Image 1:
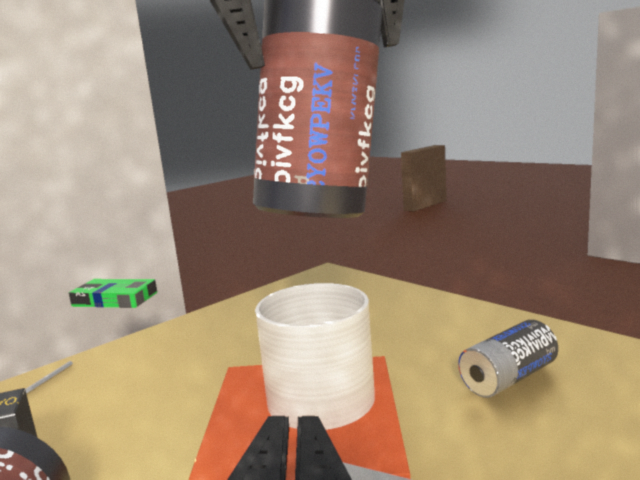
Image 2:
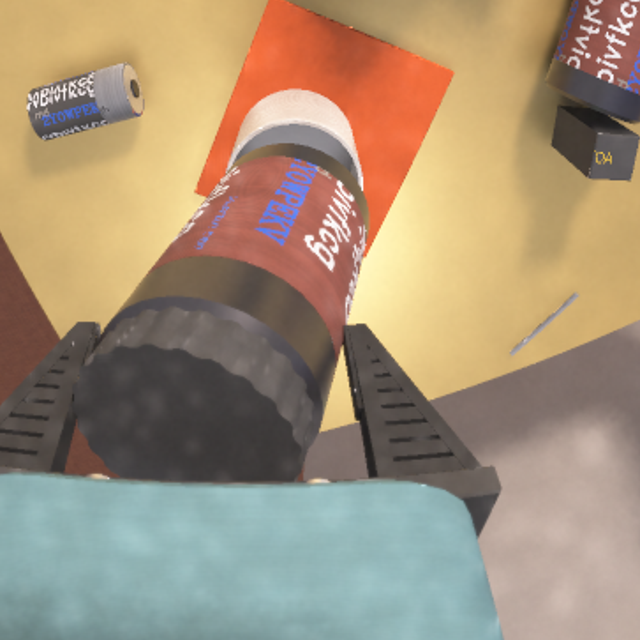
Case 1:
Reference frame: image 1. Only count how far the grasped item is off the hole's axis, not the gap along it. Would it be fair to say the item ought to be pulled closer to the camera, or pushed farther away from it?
pushed

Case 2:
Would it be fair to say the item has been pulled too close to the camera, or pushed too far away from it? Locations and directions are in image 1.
pulled

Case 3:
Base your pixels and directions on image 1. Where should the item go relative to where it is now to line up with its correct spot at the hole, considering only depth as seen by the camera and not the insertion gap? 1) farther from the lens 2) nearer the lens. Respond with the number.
1

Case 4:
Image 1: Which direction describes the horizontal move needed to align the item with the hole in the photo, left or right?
Left

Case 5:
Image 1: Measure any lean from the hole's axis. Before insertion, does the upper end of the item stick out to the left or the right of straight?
right

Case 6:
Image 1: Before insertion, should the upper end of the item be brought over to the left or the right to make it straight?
left

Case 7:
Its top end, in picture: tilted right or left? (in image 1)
right

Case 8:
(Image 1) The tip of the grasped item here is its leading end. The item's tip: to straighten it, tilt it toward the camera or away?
Away, by 6°.

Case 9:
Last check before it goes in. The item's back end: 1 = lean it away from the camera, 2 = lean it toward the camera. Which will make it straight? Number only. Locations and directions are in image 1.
2
